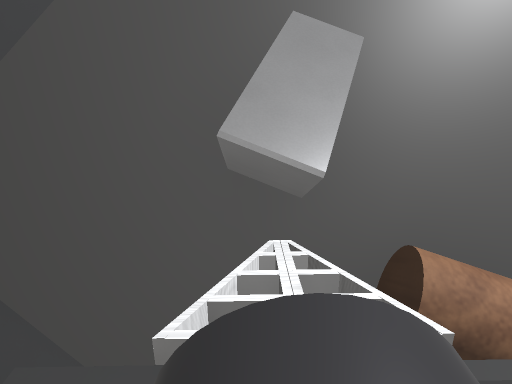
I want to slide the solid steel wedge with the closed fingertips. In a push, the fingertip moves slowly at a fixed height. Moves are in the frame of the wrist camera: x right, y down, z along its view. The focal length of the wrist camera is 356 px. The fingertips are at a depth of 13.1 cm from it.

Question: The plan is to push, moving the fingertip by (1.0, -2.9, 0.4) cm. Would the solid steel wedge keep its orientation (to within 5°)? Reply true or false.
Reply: false

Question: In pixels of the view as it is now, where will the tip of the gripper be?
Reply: (305, 167)

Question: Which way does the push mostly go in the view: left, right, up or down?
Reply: up
